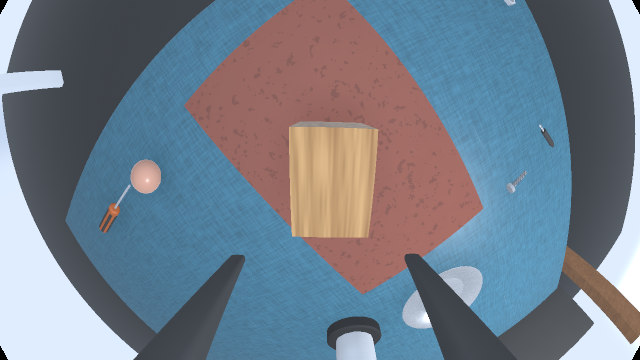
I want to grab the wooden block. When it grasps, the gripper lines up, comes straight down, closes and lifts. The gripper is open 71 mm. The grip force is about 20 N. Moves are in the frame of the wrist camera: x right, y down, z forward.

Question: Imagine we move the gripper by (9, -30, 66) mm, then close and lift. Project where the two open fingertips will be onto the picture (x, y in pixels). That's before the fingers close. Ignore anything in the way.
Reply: (285, 186) and (385, 185)

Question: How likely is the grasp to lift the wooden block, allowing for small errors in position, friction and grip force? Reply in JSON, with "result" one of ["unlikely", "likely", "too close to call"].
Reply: {"result": "too close to call"}

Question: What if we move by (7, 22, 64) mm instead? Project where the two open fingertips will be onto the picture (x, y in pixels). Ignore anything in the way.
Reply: (283, 258) and (380, 256)

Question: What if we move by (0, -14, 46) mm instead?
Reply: (267, 212) and (379, 212)

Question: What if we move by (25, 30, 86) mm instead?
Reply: (309, 258) and (393, 255)

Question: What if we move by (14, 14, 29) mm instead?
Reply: (285, 265) and (407, 261)
